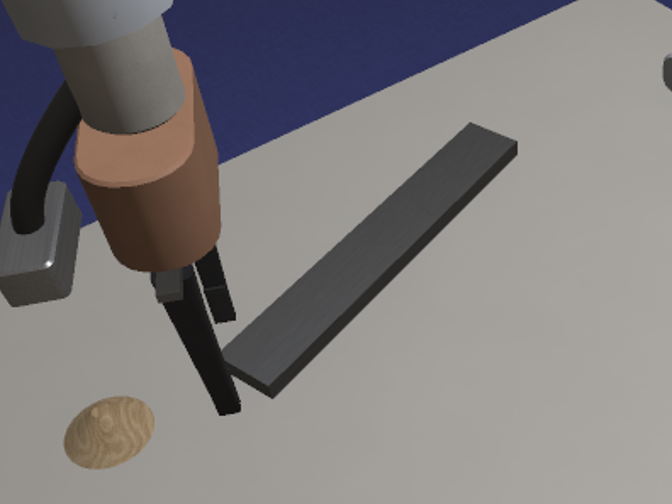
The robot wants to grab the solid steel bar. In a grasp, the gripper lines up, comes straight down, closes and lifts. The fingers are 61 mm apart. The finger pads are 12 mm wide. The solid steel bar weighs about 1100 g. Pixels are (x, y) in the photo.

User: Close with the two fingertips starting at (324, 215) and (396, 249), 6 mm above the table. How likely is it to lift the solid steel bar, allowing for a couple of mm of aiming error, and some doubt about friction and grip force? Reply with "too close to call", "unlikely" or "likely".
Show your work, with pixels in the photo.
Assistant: Way in: a finger hits the solid steel bar at (401, 237).
Answer: unlikely
